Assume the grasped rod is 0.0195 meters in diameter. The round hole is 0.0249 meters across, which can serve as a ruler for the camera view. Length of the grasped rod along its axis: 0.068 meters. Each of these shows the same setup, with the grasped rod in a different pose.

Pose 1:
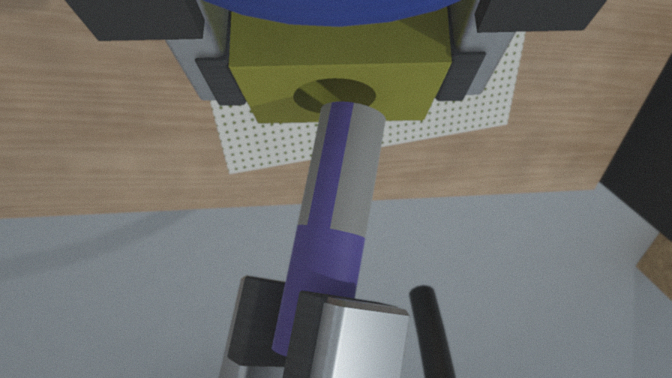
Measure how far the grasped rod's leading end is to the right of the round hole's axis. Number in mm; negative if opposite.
5.5

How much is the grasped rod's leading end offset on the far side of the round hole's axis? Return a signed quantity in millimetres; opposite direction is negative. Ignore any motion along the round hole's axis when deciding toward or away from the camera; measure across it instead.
-0.3

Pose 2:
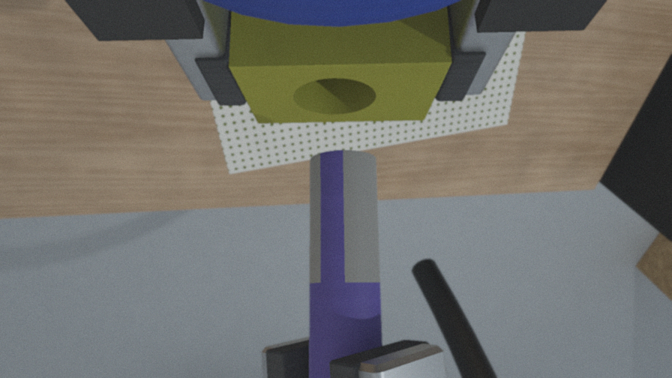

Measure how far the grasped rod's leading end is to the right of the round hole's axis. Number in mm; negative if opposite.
2.2

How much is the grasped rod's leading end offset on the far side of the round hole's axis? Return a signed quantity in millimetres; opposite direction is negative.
1.5

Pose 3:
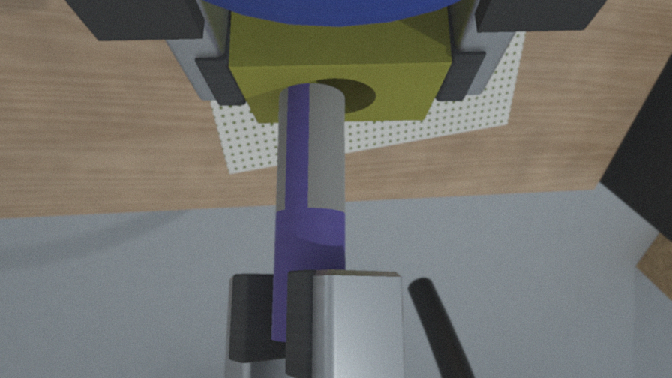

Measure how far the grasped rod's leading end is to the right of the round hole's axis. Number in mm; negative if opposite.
-6.8

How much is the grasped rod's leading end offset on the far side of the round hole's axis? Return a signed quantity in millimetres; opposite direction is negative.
-0.5

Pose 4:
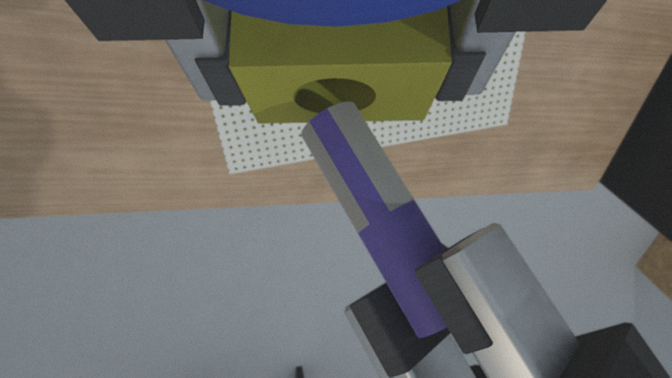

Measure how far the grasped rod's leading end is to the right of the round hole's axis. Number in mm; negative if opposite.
-2.0

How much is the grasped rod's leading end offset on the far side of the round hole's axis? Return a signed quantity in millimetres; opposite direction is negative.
6.4

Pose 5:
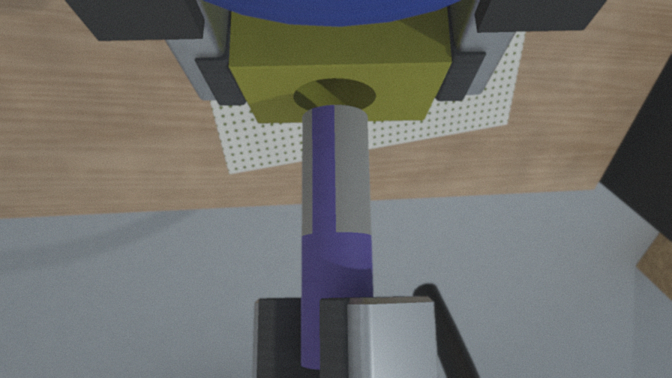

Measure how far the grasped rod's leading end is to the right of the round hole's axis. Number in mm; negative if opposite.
0.0

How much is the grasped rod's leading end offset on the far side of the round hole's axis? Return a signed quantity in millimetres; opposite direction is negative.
0.0

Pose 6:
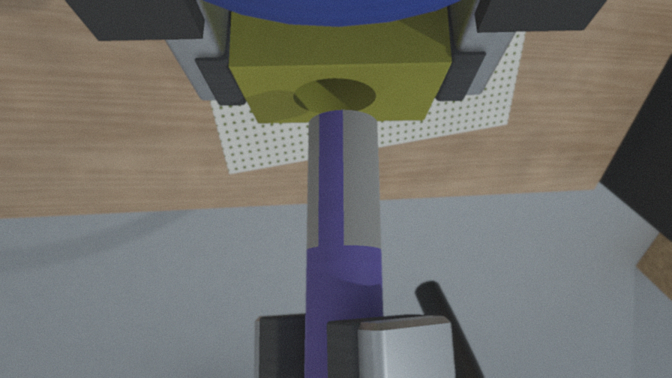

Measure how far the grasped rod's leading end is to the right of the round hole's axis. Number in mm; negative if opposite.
2.3

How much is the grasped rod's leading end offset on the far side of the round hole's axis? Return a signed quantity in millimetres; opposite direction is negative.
-6.0

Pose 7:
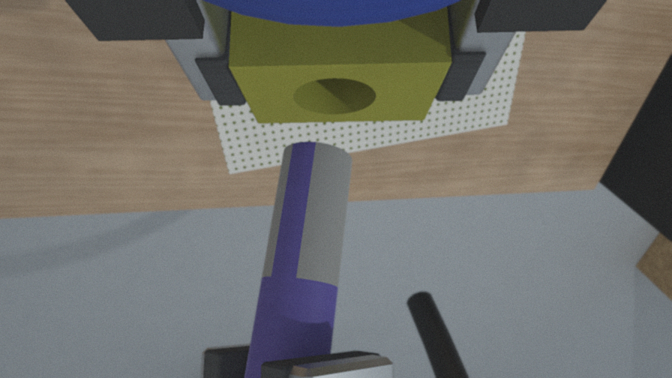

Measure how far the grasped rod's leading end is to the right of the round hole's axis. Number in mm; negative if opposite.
-5.0

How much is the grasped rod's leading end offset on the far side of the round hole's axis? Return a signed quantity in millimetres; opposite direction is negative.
-4.0

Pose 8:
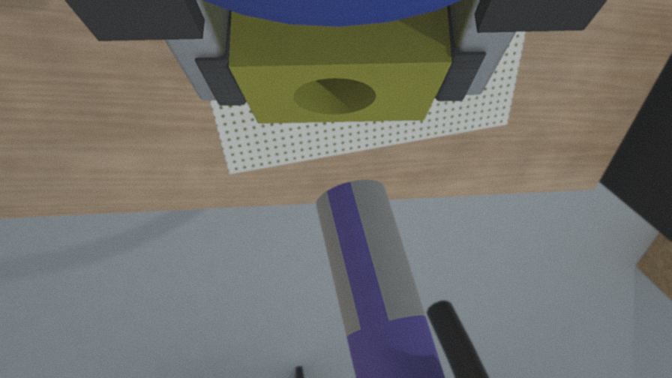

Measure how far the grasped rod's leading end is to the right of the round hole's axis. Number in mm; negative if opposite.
4.1

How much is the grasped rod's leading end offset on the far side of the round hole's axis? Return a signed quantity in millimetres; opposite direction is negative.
-4.3
